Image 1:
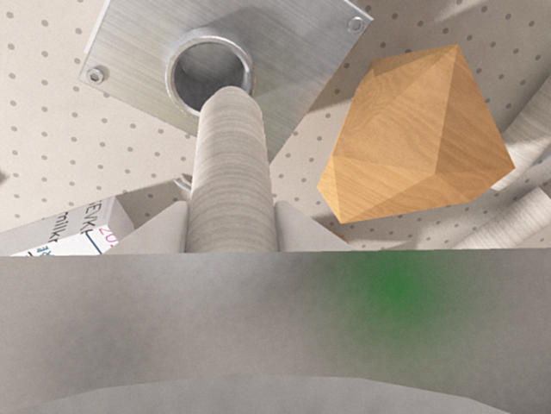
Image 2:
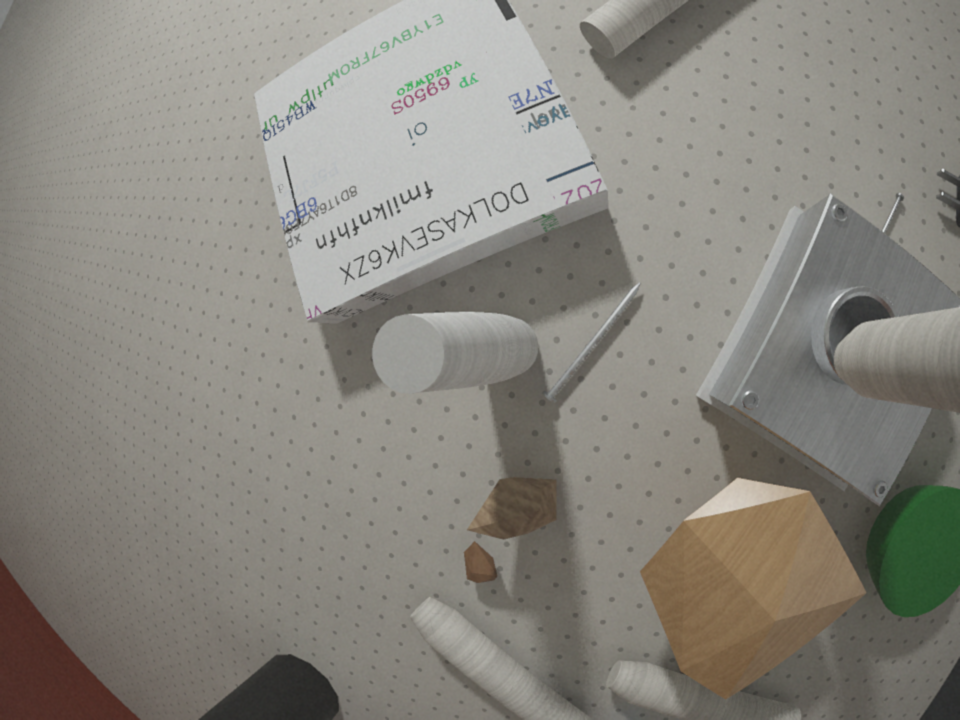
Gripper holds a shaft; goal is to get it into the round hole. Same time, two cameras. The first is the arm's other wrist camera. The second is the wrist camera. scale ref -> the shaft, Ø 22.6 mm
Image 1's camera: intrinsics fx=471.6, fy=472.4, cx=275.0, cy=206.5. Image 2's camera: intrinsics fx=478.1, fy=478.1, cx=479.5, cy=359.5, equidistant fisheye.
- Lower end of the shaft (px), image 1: (231, 104)
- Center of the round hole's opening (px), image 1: (211, 81)
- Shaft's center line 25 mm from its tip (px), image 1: (231, 136)
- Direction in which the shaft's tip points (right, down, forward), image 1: [-0.08, -0.60, 0.80]
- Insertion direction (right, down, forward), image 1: [-0.12, -0.60, 0.79]
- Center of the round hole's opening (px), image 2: (865, 336)
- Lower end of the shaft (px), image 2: (852, 360)
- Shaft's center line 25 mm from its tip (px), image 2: (892, 360)
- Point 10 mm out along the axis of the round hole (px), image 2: (880, 336)
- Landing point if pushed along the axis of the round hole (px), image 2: (847, 359)
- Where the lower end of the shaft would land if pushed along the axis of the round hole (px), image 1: (230, 100)
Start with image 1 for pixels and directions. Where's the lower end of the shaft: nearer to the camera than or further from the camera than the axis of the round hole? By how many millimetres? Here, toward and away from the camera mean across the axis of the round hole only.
8 mm further
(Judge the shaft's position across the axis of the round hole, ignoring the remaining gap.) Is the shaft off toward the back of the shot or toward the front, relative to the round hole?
Toward the back
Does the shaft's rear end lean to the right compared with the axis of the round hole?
No
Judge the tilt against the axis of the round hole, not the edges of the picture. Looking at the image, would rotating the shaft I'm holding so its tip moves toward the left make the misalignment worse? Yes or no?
No
